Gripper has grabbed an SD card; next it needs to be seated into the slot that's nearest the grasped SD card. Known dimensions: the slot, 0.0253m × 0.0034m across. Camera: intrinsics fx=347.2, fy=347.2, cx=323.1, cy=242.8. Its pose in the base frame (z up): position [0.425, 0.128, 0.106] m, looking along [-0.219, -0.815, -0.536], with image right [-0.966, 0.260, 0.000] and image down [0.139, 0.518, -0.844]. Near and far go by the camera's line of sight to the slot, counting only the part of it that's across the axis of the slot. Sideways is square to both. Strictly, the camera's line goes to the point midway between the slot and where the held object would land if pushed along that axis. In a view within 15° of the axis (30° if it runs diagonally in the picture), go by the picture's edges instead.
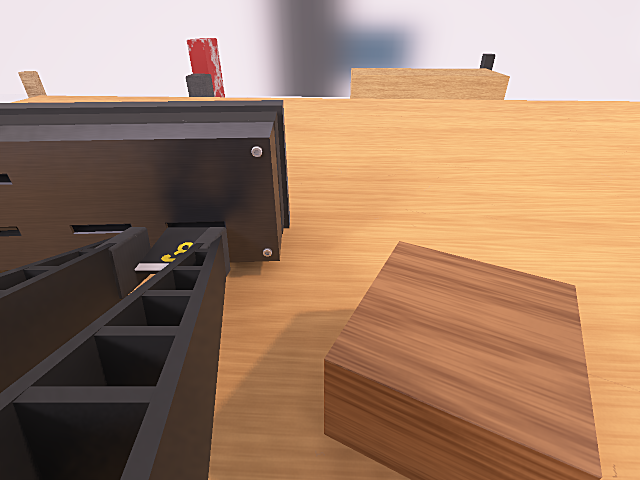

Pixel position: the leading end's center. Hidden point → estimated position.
(195, 229)
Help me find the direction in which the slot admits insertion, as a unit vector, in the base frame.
[-0.20, -0.98, 0.00]
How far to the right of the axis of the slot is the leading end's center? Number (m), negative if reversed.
+0.0003
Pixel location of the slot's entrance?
(196, 226)
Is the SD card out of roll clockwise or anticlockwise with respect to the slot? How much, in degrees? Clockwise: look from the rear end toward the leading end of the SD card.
0°
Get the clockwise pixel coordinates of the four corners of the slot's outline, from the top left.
(166, 223), (223, 222), (225, 228), (168, 230)
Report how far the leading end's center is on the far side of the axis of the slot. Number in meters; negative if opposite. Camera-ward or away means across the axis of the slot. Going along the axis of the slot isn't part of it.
+0.0001
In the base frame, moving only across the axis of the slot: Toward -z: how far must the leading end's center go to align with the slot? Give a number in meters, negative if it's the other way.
-0.0002
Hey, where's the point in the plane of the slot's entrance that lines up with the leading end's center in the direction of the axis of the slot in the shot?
(196, 226)
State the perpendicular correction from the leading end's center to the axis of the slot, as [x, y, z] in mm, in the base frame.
[0.1, 0.0, 0.2]
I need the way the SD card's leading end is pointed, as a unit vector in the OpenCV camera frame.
[0.00, -0.53, 0.85]
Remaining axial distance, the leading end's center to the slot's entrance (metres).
0.0024 m
